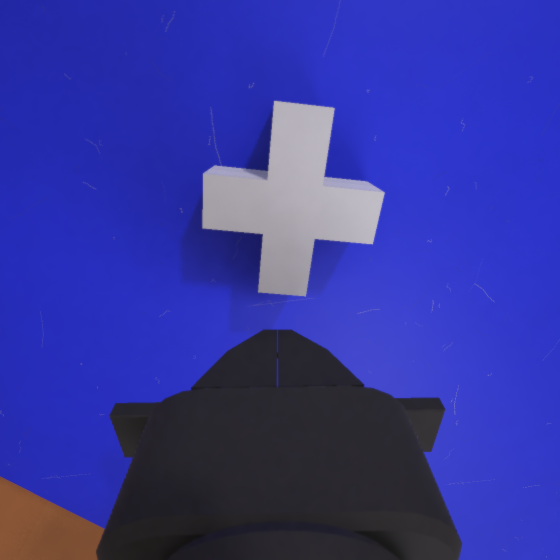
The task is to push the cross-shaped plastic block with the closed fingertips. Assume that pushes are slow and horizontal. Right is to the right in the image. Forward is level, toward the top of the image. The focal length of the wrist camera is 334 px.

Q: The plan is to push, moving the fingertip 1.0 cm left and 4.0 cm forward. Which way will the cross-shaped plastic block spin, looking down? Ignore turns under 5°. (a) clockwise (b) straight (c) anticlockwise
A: a
